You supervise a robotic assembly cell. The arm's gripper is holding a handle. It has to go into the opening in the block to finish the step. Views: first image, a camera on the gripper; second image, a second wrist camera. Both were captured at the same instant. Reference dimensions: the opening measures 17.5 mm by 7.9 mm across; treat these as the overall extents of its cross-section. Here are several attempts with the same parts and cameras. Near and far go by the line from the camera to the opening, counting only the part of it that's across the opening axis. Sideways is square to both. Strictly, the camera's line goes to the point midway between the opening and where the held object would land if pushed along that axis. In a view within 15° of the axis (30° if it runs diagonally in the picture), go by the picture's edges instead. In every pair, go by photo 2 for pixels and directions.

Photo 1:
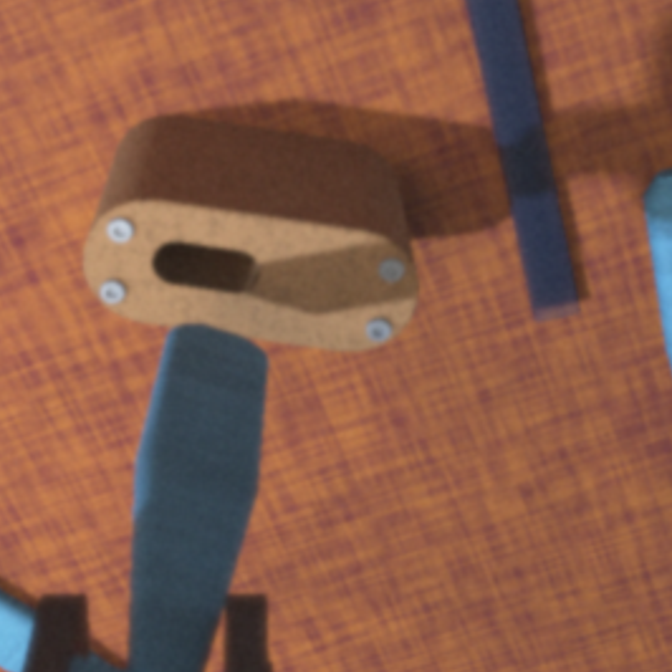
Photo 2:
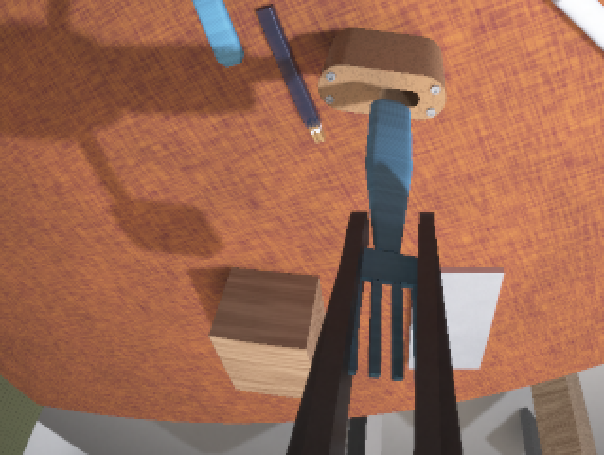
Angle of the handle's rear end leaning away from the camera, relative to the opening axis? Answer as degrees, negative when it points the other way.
2
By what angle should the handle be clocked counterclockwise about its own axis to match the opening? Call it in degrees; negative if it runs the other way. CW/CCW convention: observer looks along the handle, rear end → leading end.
9
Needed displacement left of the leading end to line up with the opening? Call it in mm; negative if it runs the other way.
-3.2
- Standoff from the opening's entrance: 13.8 mm

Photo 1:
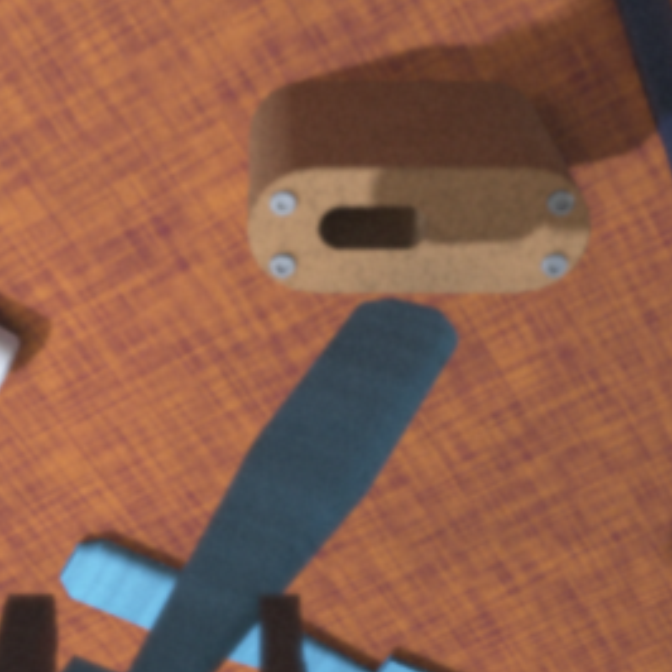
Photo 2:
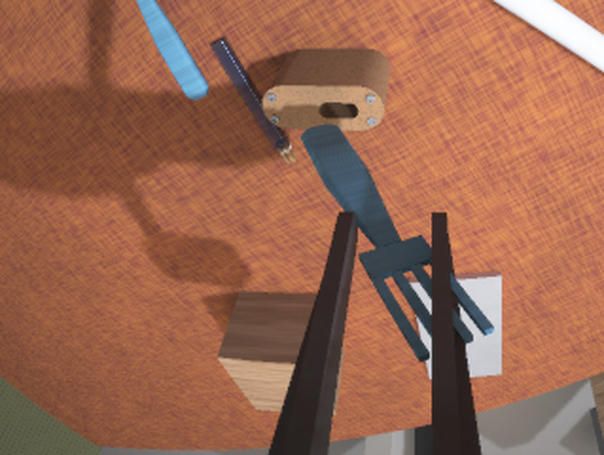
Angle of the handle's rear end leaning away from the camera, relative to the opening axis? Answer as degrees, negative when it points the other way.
-14
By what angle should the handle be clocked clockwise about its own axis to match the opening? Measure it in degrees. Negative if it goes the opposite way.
0
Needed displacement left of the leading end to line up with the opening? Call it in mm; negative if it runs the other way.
-5.3
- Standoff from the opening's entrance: 21.0 mm

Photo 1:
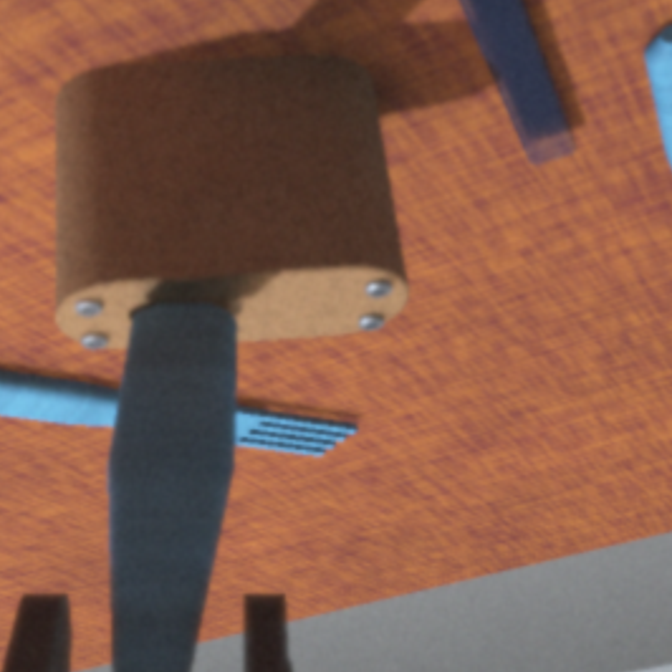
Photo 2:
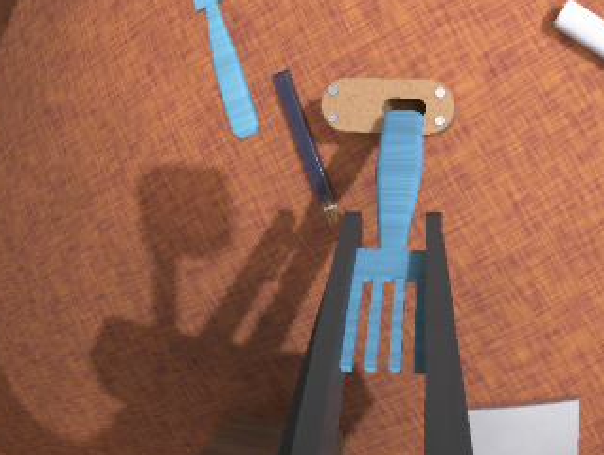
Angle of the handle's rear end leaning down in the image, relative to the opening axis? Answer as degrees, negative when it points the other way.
33
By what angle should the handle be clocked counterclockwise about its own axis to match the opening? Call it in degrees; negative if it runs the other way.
0
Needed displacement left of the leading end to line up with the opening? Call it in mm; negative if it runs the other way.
0.0
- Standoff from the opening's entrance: 1.4 mm
